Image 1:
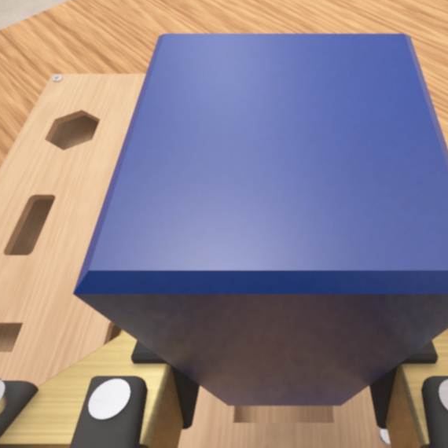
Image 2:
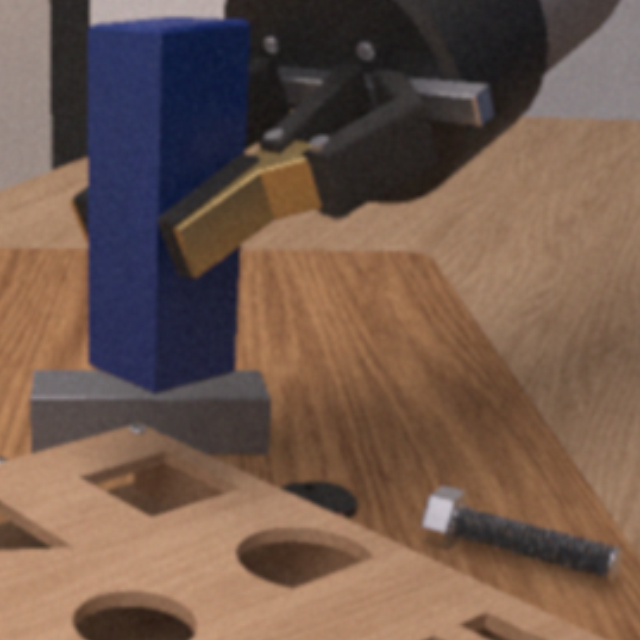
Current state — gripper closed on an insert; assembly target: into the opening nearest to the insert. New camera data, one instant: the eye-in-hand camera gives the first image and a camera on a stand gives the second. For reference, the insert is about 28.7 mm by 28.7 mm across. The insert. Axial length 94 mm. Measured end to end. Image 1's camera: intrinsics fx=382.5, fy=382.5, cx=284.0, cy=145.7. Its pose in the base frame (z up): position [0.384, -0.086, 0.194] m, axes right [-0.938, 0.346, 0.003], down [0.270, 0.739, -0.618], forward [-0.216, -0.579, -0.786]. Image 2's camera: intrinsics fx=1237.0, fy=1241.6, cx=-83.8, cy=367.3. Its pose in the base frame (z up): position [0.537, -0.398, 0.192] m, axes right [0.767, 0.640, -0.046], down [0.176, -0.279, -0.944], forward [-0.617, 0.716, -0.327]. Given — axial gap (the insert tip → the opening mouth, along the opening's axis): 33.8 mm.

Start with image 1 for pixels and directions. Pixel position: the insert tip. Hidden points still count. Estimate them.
[284, 344]

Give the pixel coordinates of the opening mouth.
[283, 365]

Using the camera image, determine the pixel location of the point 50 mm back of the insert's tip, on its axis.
[284, 286]

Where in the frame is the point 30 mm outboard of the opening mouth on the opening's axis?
[283, 347]

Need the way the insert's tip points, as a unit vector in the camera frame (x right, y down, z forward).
[0.00, 0.62, 0.79]

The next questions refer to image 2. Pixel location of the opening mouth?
[159, 482]

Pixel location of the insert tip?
[160, 371]

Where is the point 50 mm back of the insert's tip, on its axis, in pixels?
[164, 193]

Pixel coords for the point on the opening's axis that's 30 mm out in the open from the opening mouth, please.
[160, 384]

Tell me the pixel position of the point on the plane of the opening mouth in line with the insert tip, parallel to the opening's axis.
[158, 482]

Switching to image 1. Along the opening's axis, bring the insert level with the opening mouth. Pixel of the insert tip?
[284, 365]

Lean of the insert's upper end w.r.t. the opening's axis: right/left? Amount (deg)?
0°
